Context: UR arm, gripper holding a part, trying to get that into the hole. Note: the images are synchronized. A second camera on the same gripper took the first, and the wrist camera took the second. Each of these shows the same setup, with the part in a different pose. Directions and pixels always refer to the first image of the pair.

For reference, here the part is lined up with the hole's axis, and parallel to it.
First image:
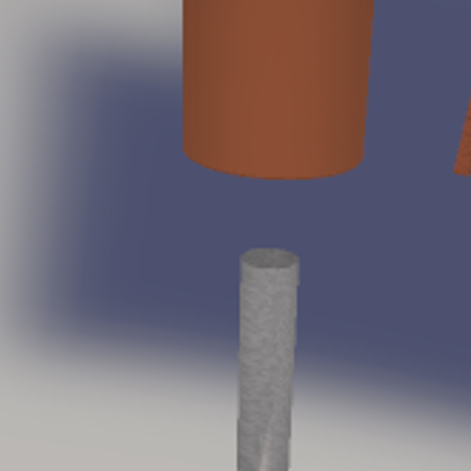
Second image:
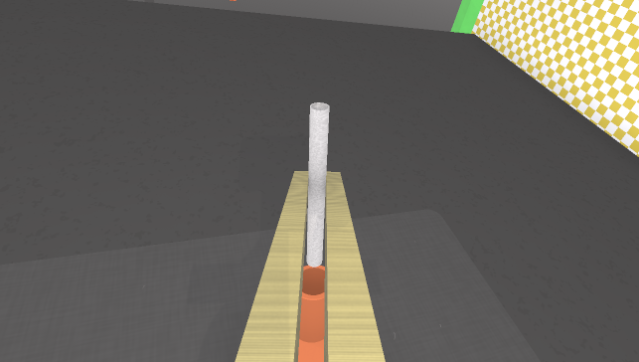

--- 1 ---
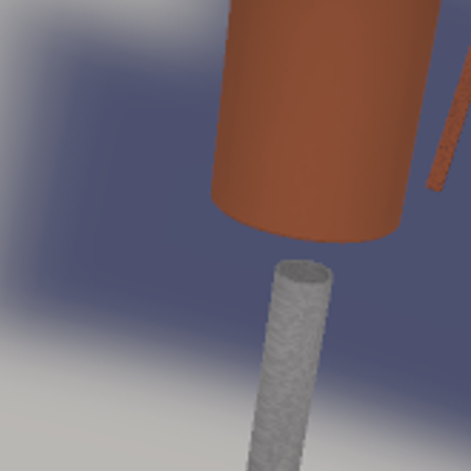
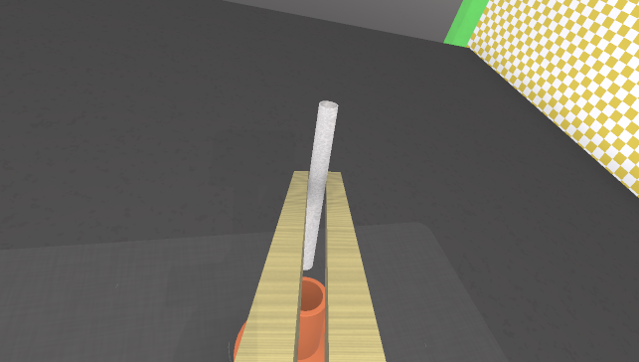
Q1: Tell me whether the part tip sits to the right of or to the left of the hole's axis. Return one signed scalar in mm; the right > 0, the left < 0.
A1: 1

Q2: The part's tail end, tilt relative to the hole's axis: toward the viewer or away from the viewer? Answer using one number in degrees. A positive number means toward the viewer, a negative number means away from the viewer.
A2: -3

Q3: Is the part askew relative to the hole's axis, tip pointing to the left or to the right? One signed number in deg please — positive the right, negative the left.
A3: 1

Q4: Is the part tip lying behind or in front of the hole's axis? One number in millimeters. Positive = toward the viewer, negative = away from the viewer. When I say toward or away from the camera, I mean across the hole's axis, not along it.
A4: -8
